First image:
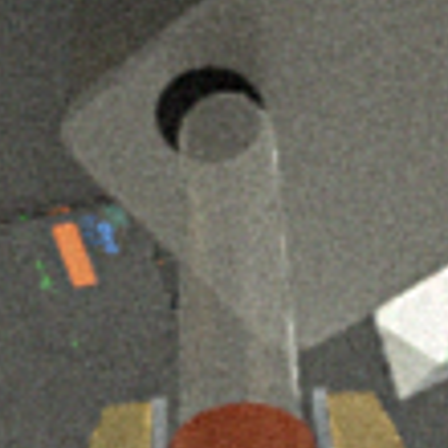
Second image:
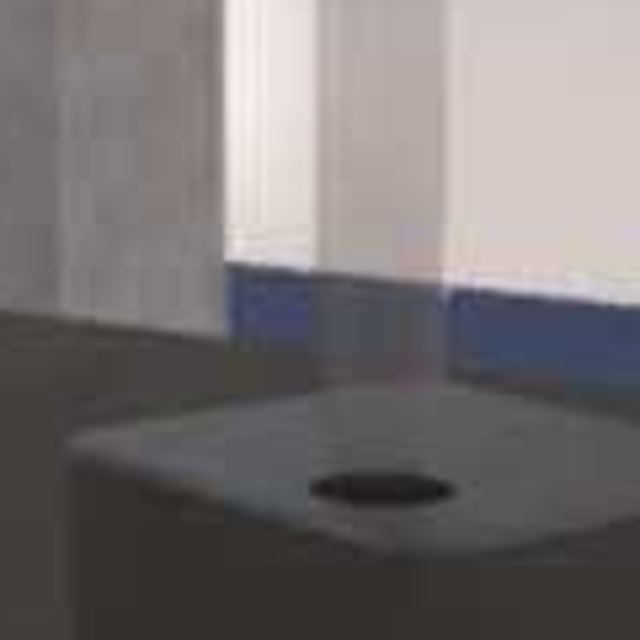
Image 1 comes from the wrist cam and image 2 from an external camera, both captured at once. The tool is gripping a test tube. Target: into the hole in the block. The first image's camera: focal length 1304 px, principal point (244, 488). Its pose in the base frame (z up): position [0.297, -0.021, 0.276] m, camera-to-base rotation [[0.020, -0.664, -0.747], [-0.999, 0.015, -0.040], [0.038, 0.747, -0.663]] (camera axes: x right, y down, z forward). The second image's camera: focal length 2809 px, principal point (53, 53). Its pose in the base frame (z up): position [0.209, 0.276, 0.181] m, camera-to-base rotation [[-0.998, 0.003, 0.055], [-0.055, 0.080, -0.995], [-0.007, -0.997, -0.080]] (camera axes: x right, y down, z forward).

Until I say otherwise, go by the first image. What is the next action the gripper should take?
Move the test tube 2.3 mm left. Then push it straight in.
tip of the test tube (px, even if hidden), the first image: (225, 117)
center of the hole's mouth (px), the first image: (209, 115)
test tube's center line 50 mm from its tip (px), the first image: (237, 349)
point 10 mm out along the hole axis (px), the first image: (211, 155)
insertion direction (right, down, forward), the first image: [-0.04, -0.75, 0.66]
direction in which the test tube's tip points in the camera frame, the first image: [-0.04, -0.75, 0.66]
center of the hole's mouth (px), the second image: (382, 489)
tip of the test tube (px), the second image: (379, 479)
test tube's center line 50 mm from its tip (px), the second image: (380, 20)
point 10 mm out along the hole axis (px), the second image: (382, 397)
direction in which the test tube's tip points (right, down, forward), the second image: [0.01, 1.00, 0.08]
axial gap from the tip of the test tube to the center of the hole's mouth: 0.5 mm
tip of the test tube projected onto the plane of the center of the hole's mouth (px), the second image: (379, 484)
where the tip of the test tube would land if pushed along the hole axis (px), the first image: (225, 115)

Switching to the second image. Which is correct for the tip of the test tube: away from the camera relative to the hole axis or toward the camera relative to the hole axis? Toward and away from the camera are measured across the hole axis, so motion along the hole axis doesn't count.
away

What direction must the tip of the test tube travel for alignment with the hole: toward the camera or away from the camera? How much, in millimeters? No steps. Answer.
toward, 2.2 mm
